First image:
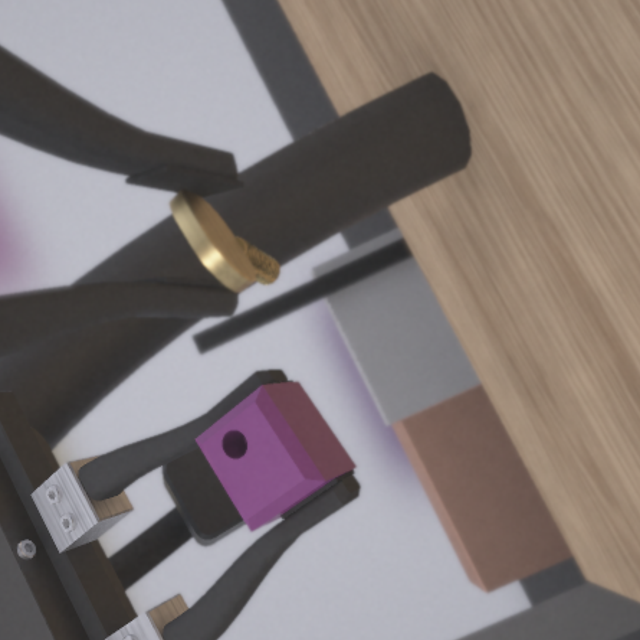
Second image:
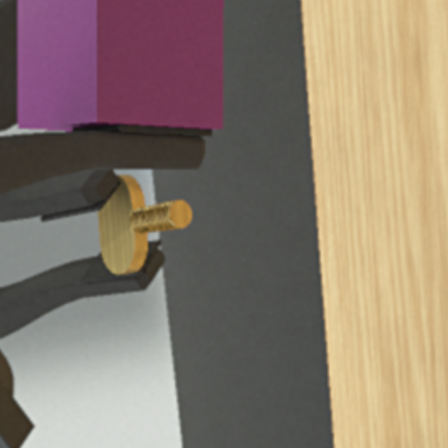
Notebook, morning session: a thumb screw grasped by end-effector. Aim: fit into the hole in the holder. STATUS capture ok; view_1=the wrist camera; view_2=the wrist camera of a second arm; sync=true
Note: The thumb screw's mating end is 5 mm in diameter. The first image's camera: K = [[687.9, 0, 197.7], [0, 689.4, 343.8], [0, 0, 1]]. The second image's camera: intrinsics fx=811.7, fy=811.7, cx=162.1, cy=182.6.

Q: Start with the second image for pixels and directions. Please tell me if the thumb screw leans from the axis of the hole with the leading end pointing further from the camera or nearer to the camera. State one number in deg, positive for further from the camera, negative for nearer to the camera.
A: -6
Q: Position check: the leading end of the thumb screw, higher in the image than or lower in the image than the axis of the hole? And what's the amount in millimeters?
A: Lower, 20.1 mm
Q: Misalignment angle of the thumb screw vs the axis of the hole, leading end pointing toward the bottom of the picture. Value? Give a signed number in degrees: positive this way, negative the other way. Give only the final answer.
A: -8
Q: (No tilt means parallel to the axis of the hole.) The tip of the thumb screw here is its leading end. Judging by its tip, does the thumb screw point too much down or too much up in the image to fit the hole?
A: up
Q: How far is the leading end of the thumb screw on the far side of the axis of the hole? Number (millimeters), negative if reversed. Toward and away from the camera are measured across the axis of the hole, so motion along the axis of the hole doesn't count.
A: 28.3
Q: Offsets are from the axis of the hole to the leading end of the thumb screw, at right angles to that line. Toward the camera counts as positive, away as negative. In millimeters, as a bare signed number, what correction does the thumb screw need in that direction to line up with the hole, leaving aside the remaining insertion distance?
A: 28.3
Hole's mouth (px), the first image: [234, 444]
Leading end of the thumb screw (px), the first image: [268, 272]
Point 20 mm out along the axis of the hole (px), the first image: [179, 458]
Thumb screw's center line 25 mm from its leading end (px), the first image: [195, 228]
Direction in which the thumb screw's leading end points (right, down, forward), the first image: [0.52, 0.17, 0.84]
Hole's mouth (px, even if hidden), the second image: [64, 85]
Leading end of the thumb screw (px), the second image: [180, 213]
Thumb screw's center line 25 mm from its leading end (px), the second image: [108, 226]
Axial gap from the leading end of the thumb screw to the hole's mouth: 9.0 mm
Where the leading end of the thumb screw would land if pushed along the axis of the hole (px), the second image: [217, 216]
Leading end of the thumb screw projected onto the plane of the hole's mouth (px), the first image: [289, 276]
